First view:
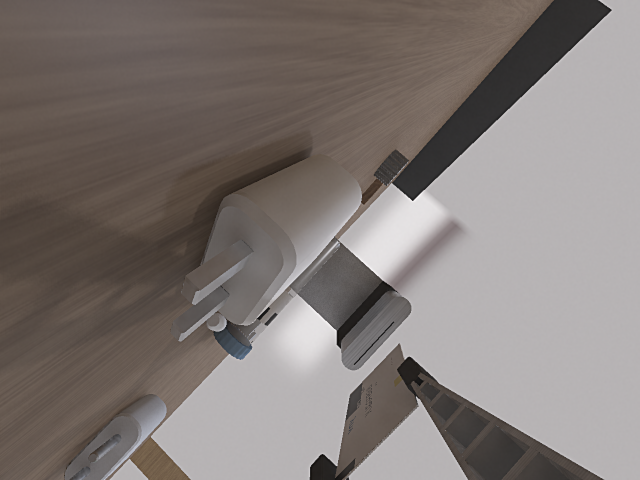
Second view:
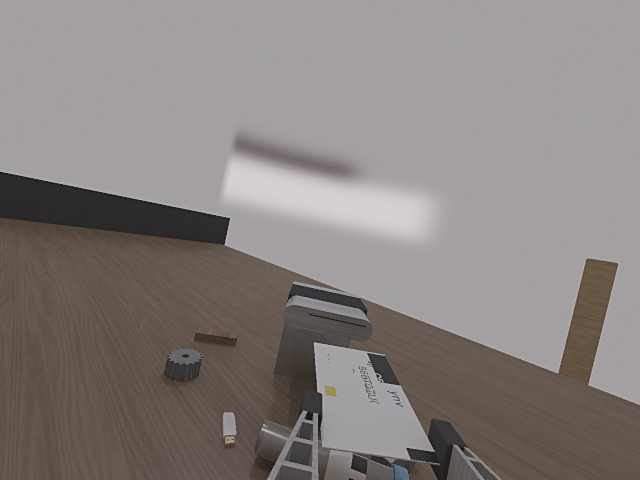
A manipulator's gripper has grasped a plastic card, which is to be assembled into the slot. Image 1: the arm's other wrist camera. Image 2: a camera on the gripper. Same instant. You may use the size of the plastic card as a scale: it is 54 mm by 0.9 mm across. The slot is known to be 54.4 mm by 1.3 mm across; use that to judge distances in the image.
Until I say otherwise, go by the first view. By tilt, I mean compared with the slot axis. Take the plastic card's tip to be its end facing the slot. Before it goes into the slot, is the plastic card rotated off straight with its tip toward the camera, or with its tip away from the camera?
It's rotated with its tip away from the camera.
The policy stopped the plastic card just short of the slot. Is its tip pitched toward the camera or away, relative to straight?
Its tip is pitched away from the camera.
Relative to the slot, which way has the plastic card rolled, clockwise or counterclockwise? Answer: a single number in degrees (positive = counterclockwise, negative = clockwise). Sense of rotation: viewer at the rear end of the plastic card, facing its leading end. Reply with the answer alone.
0
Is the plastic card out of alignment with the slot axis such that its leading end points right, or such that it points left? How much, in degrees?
right, 7 deg
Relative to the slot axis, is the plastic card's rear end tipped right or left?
left
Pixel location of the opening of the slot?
(374, 343)
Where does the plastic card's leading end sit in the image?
(374, 369)
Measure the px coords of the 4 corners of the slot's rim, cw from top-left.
(392, 322), (393, 323), (355, 364), (354, 363)
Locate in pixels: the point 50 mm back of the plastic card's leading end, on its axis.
(374, 405)
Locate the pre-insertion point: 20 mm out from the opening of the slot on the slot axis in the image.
(377, 351)
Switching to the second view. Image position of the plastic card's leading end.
(349, 348)
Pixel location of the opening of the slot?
(337, 320)
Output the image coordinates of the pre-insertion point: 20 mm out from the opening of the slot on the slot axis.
(339, 328)
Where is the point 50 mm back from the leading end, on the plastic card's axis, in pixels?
(364, 397)
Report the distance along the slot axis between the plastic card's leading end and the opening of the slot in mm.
Hard to tell from this far: roughly 37 to 66 mm. A closer look would settle it.
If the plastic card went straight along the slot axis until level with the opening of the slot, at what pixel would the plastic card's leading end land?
(342, 325)
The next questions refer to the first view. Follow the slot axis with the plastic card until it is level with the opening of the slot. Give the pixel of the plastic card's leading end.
(367, 345)
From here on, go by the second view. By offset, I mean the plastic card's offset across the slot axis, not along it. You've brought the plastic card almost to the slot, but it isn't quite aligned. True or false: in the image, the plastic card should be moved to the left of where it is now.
True
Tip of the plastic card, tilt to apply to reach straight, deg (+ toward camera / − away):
-8°
